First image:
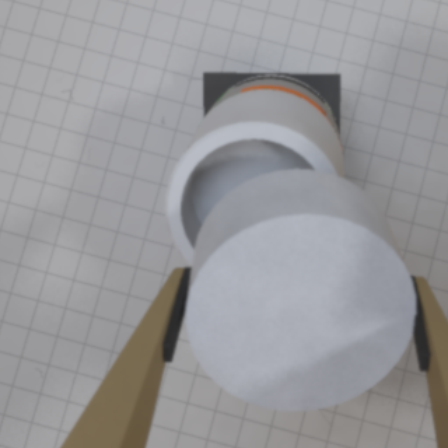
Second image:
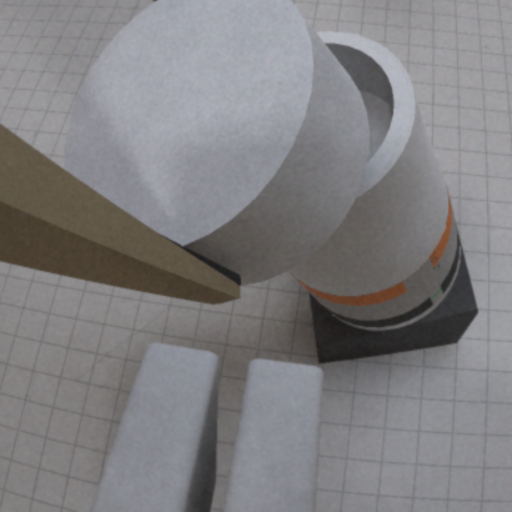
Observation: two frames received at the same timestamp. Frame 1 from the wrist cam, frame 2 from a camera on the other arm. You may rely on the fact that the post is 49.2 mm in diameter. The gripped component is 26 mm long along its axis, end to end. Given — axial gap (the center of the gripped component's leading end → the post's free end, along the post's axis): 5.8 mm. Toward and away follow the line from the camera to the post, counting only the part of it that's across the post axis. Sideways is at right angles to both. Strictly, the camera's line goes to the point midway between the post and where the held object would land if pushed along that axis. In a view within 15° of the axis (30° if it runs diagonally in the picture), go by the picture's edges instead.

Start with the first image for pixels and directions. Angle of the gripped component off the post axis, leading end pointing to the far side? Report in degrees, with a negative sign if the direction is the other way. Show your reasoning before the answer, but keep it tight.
Leading end at [295, 261]
20 mm back along its center line: [300, 304]
If it were straight, that would be at [293, 293]
The difference has a component of 10.2 px to the far side
At about 3.89 px/mm, that's 10.2 / 3.89 = 2.6 mm
Its back end leans asin(2.6 / 20) = 7° that way, so its leading end points to the near side
Final answer: -7
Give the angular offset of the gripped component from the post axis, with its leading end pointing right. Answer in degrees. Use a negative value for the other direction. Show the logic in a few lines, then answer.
Leading end at [295, 261]
20 mm back along its center line: [300, 304]
If it were straight, that would be at [293, 293]
The difference has a component of 8.6 px right
At about 4.16 px/mm, that's 8.6 / 4.16 = 2.1 mm
Its back end leans asin(2.1 / 20) = 6° that way, so its leading end points left
Final answer: -6
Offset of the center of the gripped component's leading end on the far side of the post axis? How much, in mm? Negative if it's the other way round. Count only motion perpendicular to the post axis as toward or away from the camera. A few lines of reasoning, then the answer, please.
The first image: leading end at [295, 261], post at [254, 211]
The second image: leading end at [246, 157], post at [303, 113]
Let g be the gap along the axis, d the offset away from the first image's camera, and s the offset to the right in the first image
s ≈ 12.8 mm
In the first image it looks 10.4 mm out along the axis: 0.32 g + 0.94 d - 0.1 s = 10.4
In the second image it looks -2.1 mm out along the axis: 0.63 g + 0.32 d - 0.71 s = -2.1
Solving: g = 5.8 mm, d = 10.5 mm
Final answer: 10.5
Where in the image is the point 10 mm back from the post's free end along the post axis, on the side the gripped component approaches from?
[251, 223]
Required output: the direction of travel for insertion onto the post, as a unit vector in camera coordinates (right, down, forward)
[0.00, -0.20, 0.98]
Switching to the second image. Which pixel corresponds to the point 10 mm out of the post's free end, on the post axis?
[288, 87]
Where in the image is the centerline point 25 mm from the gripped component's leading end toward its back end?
[175, 103]
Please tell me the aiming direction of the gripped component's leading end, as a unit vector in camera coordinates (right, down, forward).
[0.42, 0.39, 0.82]
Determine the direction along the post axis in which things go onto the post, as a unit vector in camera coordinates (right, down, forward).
[0.30, 0.50, 0.81]
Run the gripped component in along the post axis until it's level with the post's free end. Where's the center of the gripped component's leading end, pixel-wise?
[257, 171]
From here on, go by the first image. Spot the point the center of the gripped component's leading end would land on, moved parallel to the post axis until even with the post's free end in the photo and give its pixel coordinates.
[296, 253]
